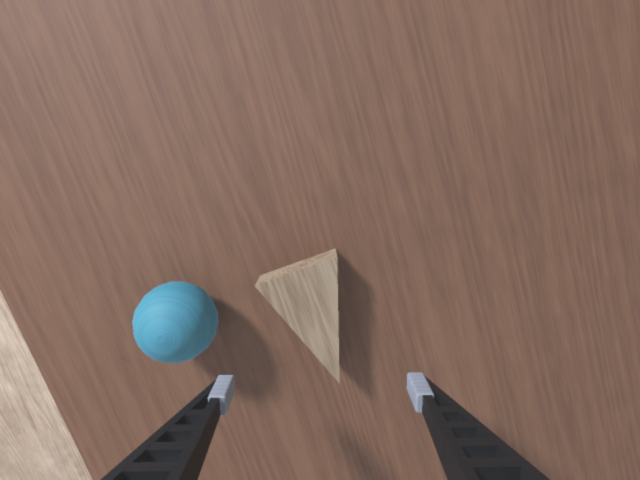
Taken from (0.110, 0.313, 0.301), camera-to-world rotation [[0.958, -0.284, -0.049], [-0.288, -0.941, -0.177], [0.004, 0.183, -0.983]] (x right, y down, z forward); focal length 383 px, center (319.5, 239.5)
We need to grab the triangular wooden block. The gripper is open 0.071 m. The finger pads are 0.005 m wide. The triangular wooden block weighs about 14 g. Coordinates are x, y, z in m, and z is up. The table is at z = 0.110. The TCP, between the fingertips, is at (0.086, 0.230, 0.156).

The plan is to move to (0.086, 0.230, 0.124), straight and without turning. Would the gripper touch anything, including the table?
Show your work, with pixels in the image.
Path of the gripper's tip: (320, 382) to (320, 346)
Height above the table: 0.046 m to 0.014 m
Nothing is in the way.
Answer: No

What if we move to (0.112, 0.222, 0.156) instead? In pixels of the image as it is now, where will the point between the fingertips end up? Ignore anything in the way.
(388, 382)

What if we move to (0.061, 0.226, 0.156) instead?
(267, 405)

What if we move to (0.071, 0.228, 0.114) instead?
(294, 349)

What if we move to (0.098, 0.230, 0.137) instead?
(345, 352)

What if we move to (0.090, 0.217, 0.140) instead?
(336, 385)

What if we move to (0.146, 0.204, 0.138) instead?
(461, 373)
